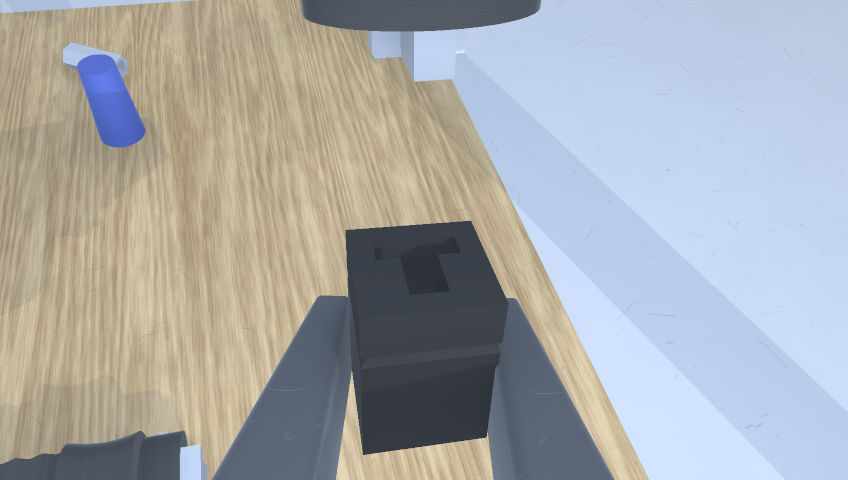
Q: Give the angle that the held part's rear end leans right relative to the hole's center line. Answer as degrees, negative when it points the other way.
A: -2
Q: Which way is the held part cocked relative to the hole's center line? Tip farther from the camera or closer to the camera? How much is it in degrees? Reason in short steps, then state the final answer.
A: If it were straight, the held part would be seen about 71° from end-on
It's seen about 69° from end-on
Its rear end leans 71 - 69 = 2° closer to the camera, so its tip points farther from the camera
Final answer: farther, 2°
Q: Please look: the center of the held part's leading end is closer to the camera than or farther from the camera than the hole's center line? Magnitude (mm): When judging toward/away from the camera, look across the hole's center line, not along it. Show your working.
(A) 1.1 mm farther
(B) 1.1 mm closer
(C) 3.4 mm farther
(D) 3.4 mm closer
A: Tip at [423, 62], hole at [421, 264]
Gap along the axis ≈ 26.4 mm
Pushed straight in, it lands at [415, 248]
Its miss has a component of 15.3 px farther from the camera
Scale that way ≈ 4.44 px/mm
Offset = 15.3 / 4.44 = 3.4 mm
Final answer: C
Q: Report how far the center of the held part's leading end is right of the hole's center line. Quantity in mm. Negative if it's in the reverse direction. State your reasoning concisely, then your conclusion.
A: Tip at [423, 62], hole at [421, 264]
Gap along the axis ≈ 26.4 mm
Pushed straight in, it lands at [415, 248]
Its miss has a component of 6.5 px left
Scale that way ≈ 7.32 px/mm
Offset = 6.5 / 7.32 = 0.9 mm
Final answer: -0.9
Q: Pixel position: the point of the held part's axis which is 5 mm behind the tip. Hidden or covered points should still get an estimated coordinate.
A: [424, 17]
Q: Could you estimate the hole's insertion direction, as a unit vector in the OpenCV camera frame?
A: [-0.04, 0.81, 0.58]
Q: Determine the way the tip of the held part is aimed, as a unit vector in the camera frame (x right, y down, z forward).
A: [-0.01, 0.80, 0.61]
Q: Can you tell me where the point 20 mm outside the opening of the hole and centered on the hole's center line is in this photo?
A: [428, 127]
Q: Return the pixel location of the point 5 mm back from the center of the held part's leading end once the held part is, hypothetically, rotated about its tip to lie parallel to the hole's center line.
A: [425, 17]
